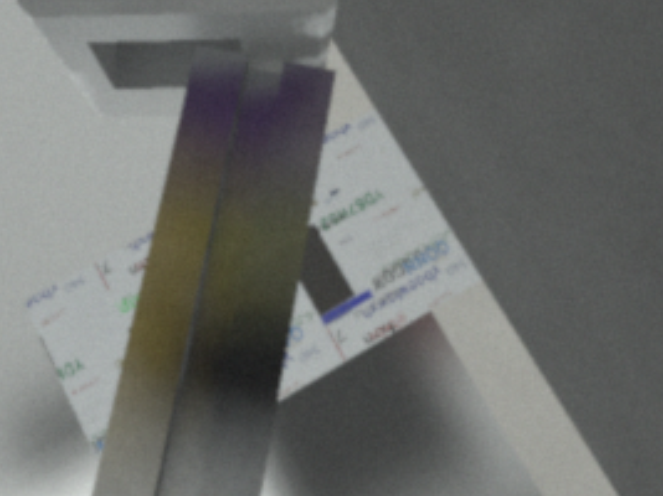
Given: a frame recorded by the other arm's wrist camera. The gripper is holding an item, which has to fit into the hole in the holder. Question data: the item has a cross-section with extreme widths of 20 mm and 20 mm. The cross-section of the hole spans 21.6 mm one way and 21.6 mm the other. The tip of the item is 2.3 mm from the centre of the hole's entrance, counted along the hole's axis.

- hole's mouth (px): (172, 66)
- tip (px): (266, 80)
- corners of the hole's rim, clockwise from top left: (86, 42), (240, 38), (245, 86), (114, 89)
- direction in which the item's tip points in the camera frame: [0.20, -0.93, 0.30]
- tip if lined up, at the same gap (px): (171, 80)
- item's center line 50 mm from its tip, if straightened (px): (273, 436)
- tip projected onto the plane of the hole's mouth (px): (266, 66)
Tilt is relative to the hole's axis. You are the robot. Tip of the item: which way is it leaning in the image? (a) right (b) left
a
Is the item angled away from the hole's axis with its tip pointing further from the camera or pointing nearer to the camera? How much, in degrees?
nearer, 1.0°
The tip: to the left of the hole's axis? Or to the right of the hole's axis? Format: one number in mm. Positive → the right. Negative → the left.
14.3
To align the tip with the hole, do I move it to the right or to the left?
left
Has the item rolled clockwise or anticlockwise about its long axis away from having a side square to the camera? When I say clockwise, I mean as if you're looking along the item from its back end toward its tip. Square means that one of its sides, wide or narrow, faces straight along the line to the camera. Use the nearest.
anticlockwise
